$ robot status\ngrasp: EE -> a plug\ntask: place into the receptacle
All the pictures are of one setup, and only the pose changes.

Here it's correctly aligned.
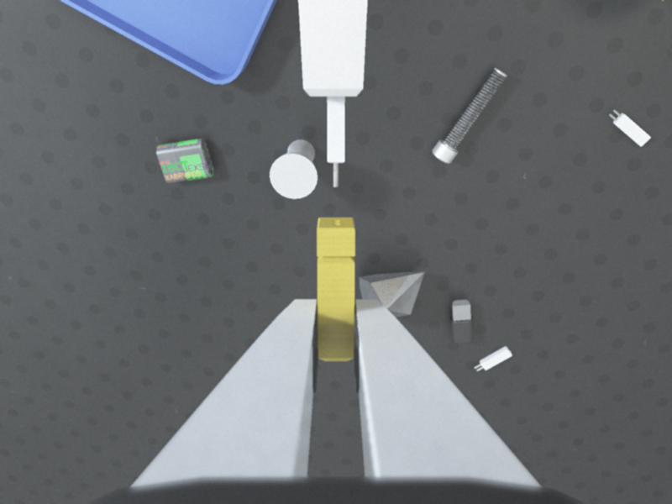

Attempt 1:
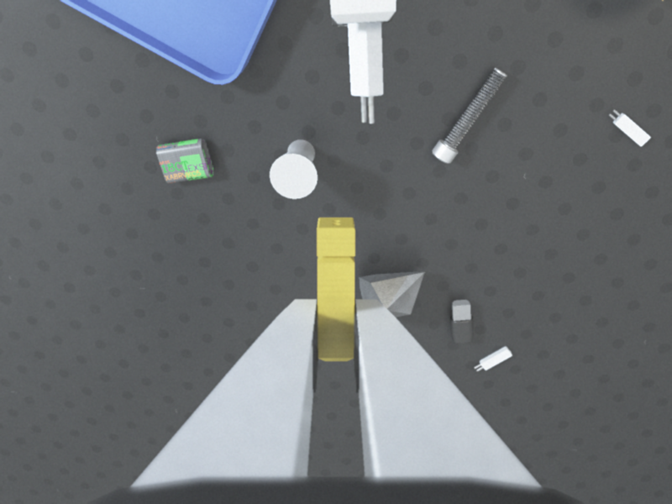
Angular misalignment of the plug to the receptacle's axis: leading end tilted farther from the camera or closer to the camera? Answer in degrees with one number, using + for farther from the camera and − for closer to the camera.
3
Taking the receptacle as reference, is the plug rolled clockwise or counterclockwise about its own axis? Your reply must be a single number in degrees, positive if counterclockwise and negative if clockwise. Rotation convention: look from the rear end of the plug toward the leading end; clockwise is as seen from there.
31
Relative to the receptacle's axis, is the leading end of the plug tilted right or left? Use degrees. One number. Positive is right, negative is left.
3
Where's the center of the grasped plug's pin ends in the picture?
(368, 122)
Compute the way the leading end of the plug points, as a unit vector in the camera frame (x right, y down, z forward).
[0.06, 0.94, 0.33]

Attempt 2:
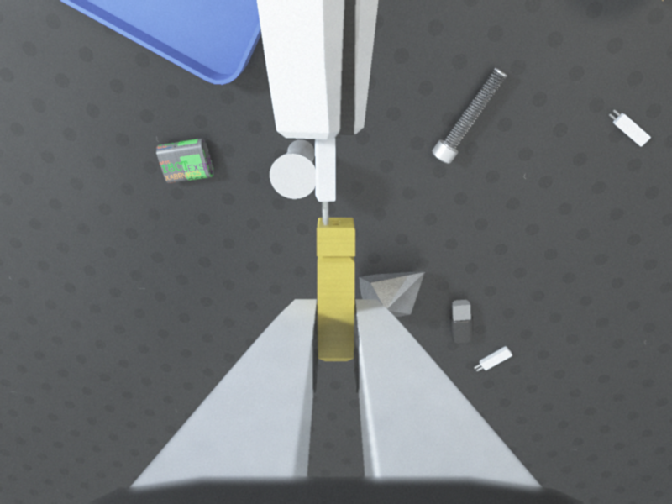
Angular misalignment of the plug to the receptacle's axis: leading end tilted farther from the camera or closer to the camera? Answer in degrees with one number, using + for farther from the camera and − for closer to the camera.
0
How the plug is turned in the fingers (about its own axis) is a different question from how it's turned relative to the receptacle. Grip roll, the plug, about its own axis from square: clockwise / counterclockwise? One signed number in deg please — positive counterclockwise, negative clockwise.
31
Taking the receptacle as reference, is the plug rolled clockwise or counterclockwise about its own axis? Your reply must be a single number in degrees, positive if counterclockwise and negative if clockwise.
7
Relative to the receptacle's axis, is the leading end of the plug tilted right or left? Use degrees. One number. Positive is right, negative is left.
0
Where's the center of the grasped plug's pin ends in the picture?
(325, 223)
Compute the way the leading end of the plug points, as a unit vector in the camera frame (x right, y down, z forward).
[0.00, 0.96, 0.28]

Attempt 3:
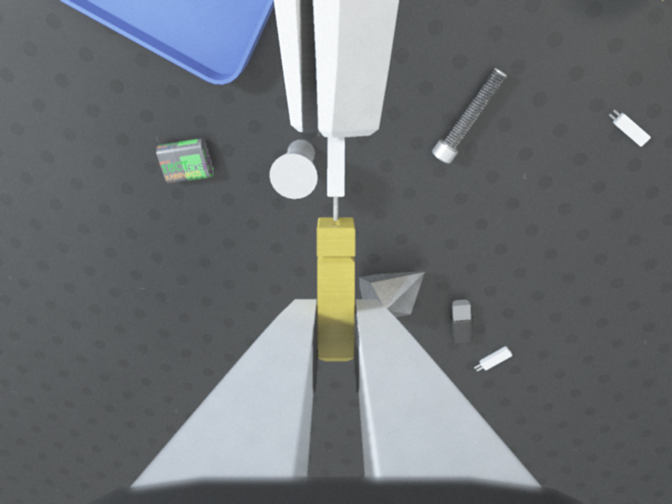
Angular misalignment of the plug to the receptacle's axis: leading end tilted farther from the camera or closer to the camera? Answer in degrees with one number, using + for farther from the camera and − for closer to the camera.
-5
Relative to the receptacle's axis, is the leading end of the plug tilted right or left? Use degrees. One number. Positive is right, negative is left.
0
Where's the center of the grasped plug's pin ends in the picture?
(336, 219)
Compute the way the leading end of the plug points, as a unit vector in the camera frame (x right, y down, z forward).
[0.00, 0.98, 0.20]
